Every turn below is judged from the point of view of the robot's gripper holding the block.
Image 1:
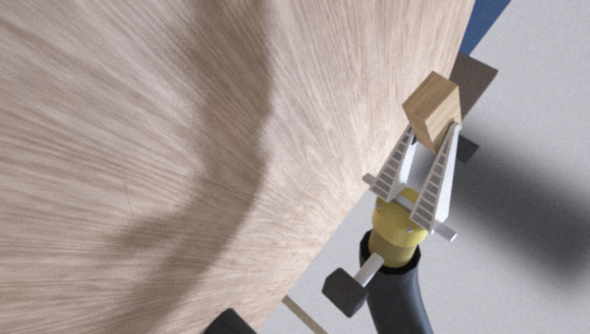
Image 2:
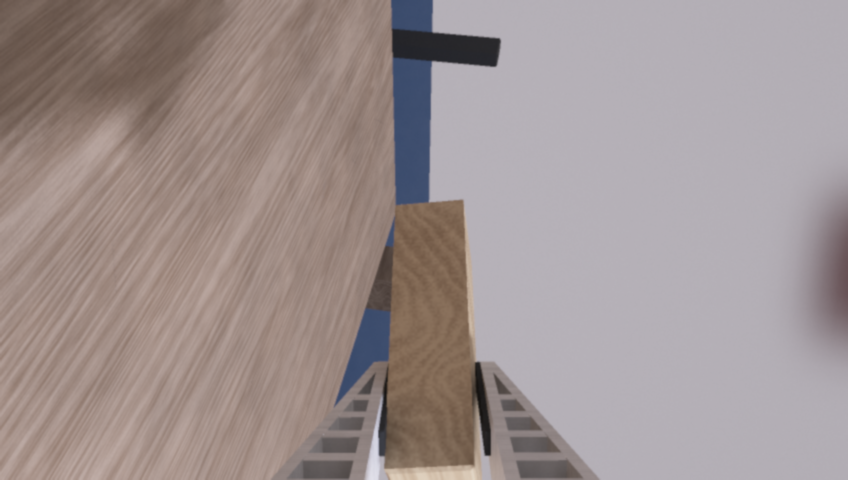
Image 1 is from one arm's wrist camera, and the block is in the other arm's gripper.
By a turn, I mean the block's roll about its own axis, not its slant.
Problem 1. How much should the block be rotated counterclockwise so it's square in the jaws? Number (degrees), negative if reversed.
-7

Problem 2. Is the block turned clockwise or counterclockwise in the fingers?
counterclockwise
